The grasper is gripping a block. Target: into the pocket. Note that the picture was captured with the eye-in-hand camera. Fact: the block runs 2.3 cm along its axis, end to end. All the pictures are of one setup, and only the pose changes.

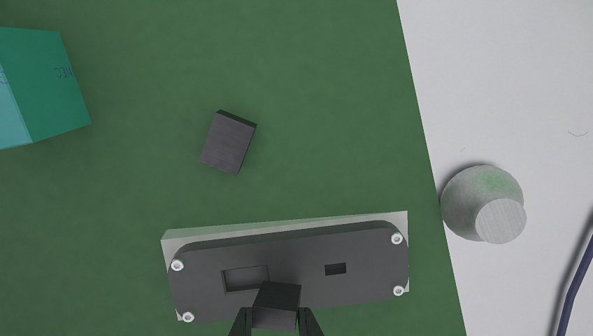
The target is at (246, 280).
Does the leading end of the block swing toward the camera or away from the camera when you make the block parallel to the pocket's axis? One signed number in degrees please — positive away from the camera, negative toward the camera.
-7
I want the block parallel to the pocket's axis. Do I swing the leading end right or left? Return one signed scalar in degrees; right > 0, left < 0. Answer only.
-10
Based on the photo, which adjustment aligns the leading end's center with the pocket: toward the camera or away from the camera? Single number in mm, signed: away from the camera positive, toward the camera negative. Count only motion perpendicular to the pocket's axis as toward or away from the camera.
-4.0
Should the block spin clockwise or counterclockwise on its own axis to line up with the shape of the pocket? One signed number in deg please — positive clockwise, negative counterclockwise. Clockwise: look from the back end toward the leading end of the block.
-10
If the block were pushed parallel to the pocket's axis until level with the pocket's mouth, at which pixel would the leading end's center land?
(281, 288)
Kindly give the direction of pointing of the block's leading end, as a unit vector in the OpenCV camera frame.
[0.10, -0.15, 0.98]

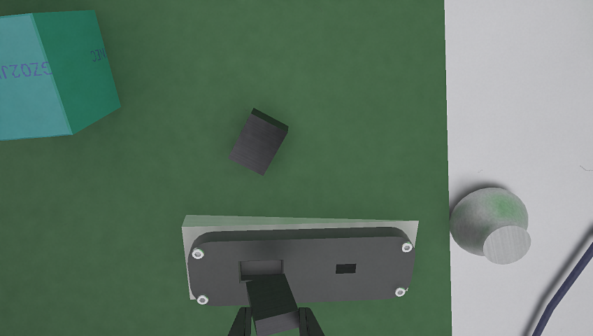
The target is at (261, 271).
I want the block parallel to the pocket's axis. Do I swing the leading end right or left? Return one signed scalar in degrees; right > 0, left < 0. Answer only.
11
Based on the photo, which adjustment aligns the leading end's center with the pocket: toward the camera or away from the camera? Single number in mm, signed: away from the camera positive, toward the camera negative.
2.2
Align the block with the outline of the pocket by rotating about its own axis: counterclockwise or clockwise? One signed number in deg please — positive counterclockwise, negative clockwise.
-4
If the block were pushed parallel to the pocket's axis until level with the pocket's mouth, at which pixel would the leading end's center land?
(266, 267)
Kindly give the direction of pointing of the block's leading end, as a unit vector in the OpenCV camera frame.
[-0.27, -0.39, 0.88]

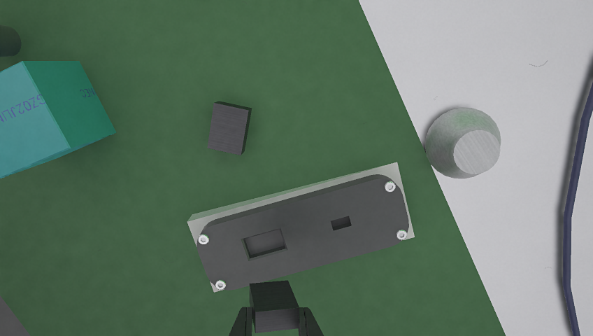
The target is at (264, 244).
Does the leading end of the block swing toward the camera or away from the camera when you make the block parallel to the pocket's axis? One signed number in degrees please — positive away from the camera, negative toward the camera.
-4
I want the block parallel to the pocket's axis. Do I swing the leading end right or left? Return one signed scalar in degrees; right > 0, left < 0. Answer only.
11
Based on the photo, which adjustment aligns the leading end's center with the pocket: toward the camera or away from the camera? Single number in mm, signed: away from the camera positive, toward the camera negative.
-8.8
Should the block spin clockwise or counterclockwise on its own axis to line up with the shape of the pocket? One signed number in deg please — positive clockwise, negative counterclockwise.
-18
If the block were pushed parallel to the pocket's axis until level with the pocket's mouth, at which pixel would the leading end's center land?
(271, 261)
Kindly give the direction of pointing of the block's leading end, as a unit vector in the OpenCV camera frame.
[-0.21, -0.19, 0.96]

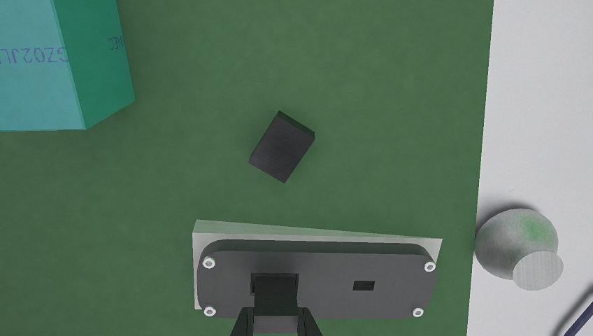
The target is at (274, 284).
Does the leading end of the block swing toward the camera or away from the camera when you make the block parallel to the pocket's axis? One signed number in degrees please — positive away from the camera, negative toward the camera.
0
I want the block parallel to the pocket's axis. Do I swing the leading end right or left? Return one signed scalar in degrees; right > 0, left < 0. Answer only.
0
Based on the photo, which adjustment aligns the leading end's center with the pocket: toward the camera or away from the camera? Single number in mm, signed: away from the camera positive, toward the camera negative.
0.0
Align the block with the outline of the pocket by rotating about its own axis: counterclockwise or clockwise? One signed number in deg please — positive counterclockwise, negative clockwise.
0
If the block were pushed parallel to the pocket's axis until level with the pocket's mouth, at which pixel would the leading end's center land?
(274, 284)
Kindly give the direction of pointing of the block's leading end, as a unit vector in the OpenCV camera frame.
[-0.07, -0.40, 0.91]

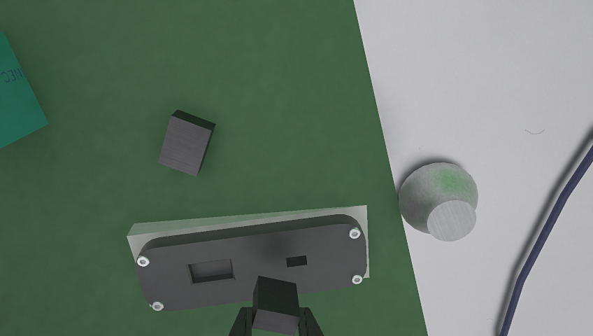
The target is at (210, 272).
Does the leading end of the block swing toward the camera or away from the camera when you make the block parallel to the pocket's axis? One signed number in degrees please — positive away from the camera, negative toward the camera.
-7
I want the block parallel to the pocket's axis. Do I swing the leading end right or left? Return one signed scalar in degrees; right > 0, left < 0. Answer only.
0
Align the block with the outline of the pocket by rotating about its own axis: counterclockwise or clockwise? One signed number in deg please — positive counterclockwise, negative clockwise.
23
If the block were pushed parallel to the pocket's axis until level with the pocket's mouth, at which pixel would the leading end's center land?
(274, 270)
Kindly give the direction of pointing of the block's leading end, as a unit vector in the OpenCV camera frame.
[-0.08, -0.29, 0.95]

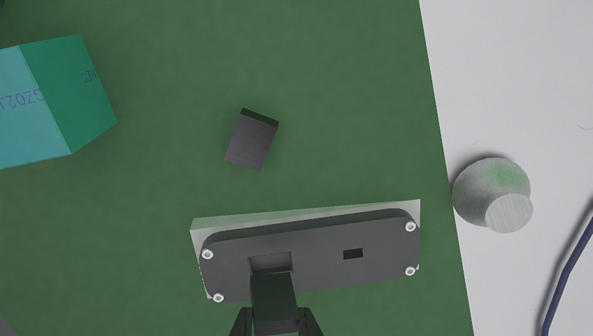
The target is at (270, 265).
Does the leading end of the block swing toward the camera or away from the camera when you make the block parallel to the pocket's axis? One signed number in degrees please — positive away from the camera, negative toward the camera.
12
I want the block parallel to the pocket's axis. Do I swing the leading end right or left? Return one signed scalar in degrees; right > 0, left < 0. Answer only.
7
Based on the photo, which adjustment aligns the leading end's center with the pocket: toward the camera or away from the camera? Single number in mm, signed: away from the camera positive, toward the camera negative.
5.8
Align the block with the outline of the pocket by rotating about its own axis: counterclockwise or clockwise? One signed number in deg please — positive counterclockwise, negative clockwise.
11
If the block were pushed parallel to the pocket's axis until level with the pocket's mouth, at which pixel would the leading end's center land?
(269, 255)
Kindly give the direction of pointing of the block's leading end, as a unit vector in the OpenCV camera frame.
[-0.18, -0.58, 0.80]

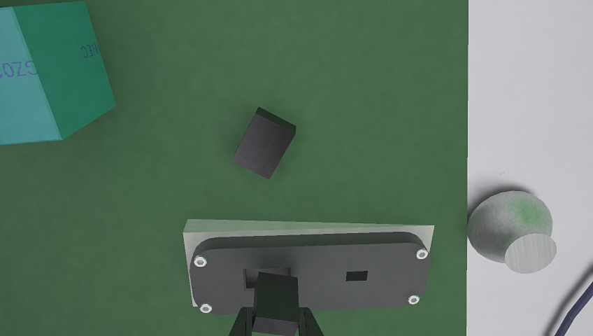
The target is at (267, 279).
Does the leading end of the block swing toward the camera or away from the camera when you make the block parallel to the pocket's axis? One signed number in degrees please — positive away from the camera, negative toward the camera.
7
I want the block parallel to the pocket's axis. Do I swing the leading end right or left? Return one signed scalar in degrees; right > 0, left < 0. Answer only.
-2
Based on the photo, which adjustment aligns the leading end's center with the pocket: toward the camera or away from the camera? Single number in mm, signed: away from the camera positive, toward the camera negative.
1.2
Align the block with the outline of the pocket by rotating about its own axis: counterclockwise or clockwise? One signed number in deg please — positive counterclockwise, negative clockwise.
13
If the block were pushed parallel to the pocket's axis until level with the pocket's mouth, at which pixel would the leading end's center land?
(276, 277)
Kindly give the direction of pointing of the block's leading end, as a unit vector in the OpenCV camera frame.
[-0.03, -0.53, 0.85]

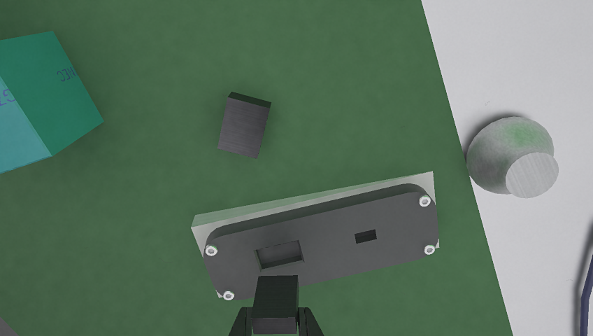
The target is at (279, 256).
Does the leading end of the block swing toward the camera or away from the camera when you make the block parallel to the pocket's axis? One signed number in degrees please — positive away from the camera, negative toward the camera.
4
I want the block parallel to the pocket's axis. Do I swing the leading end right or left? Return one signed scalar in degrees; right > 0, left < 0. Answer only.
-7
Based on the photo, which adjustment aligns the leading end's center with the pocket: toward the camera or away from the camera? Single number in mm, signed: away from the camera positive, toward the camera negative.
-6.9
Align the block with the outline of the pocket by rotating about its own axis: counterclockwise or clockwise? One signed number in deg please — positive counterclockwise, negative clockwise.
9
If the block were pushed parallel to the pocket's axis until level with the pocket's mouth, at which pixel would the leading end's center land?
(278, 268)
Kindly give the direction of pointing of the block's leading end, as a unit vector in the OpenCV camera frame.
[0.04, -0.47, 0.88]
